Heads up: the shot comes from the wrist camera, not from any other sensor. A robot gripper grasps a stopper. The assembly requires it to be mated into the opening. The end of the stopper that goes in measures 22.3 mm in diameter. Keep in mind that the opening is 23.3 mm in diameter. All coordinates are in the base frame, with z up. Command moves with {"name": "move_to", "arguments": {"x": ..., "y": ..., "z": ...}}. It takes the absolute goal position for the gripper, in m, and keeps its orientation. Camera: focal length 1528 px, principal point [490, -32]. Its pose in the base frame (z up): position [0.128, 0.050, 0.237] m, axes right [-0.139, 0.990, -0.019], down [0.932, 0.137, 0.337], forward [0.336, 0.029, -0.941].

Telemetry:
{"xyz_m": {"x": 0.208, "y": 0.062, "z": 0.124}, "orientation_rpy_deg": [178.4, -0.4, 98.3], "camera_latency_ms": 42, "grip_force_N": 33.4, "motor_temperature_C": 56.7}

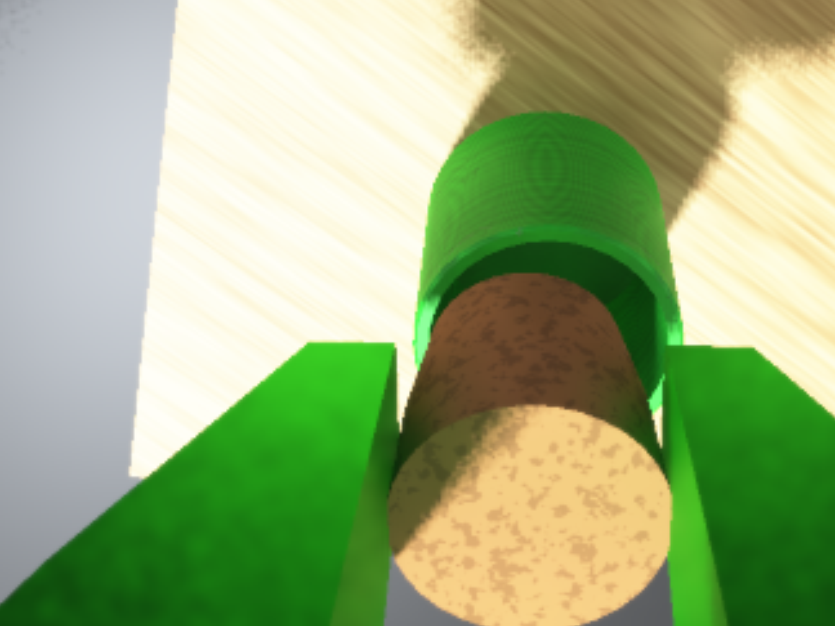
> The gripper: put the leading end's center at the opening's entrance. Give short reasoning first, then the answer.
Now at {"x": 0.208, "y": 0.062, "z": 0.124}
Move by {"x": 0.000, "y": 0.002, "z": -0.002}
x: 0.208 + 0.000 = 0.208
y: 0.062 + 0.002 = 0.064
z: 0.124 - 0.002 = 0.122
So: {"name": "move_to", "arguments": {"x": 0.208, "y": 0.064, "z": 0.122}}
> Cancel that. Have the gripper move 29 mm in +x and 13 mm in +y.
{"name": "move_to", "arguments": {"x": 0.237, "y": 0.075, "z": 0.124}}
